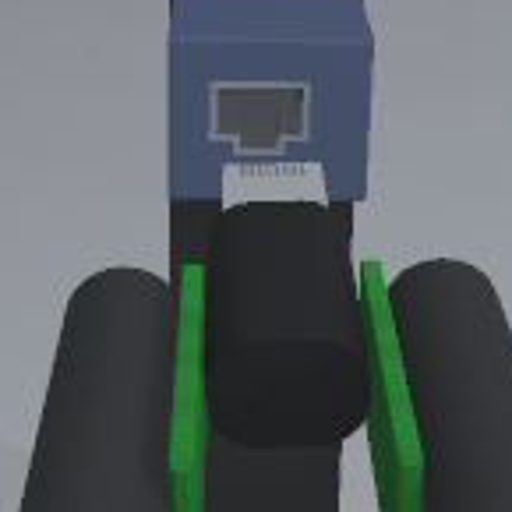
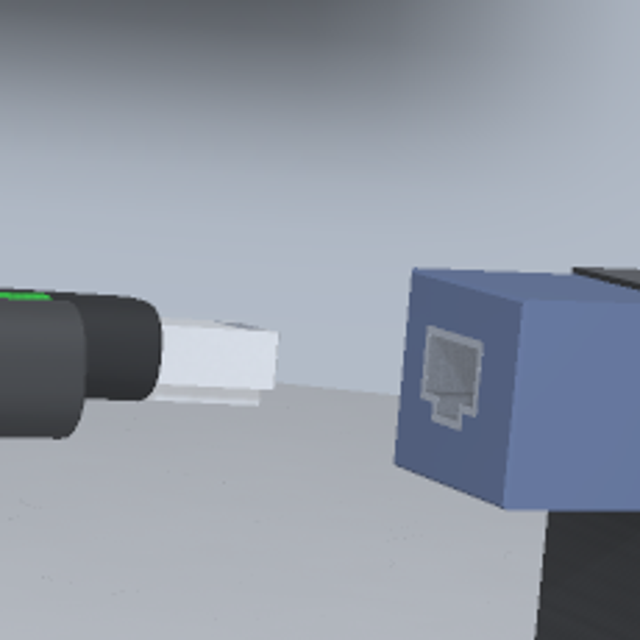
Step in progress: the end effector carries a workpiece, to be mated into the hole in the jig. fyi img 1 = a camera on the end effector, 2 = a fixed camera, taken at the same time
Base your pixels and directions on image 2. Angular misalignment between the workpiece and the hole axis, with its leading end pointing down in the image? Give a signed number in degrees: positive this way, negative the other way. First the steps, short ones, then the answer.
Leading end at x=256, y=355
10 mm back along its center line: x=177, y=351
If it were straight, that would be at x=176, y=353
The difference has a component of 2.6 px up in the image
At about 8.79 px/mm, that's 2.6 / 8.79 = 0.3 mm
Its rear end leans asin(0.3 / 10) = 2° that way, so its leading end points down in the image
Answer: 2
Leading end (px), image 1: x=272, y=187
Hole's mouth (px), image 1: x=259, y=111
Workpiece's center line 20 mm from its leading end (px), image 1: x=278, y=268
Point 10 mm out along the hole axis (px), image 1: x=260, y=141
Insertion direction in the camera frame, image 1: [-0.01, -0.30, 0.95]
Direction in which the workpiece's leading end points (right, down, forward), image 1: [-0.01, -0.27, 0.96]
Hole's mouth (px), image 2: x=451, y=370
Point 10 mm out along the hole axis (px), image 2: x=377, y=368
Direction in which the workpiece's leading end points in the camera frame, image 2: [0.89, 0.04, 0.46]
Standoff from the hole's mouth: 26.4 mm
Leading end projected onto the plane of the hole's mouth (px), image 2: x=456, y=360
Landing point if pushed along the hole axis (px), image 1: x=267, y=102
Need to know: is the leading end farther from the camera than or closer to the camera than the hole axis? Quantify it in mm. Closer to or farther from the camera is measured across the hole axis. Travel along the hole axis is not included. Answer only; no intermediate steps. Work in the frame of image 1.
1.3 mm closer
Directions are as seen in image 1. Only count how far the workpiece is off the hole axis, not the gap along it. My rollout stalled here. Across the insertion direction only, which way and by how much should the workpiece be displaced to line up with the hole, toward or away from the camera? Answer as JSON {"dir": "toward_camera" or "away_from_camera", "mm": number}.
{"dir": "away_from_camera", "mm": 1.3}
